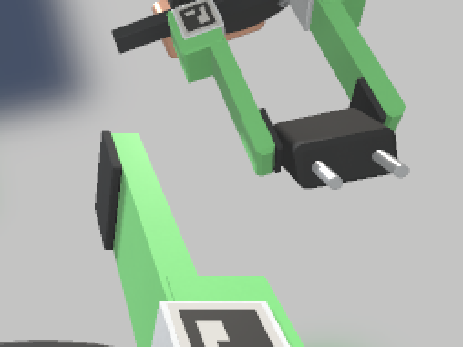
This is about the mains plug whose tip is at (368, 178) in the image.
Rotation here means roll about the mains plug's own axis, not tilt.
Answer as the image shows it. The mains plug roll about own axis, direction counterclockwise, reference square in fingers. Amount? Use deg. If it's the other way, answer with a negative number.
-6
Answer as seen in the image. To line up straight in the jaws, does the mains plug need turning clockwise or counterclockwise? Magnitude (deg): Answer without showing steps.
counterclockwise, 6 degrees
